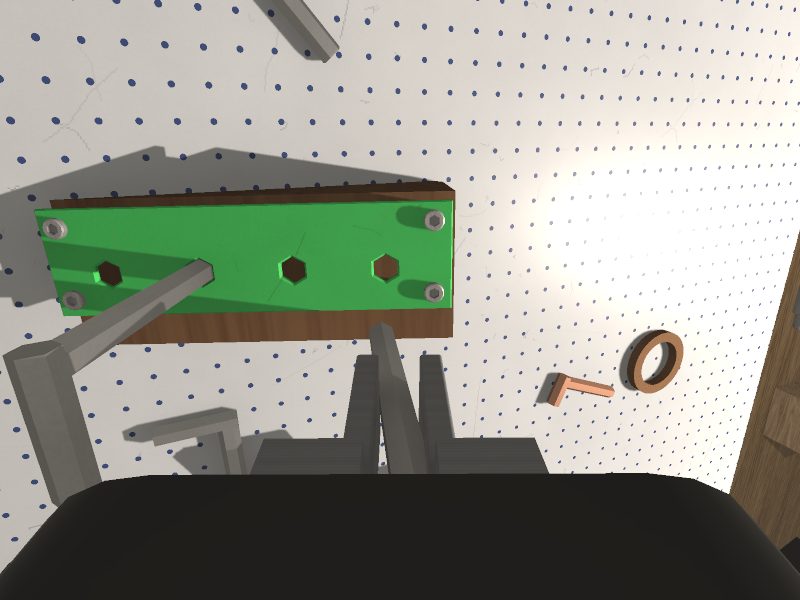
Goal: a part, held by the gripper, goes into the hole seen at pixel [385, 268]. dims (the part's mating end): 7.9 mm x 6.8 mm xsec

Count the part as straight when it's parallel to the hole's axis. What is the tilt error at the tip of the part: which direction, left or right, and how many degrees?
Left, 7°

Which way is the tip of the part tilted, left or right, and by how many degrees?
Left, 7 degrees

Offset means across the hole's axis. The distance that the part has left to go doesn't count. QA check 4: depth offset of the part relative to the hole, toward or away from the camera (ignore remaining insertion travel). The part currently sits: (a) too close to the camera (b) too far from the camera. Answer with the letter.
b
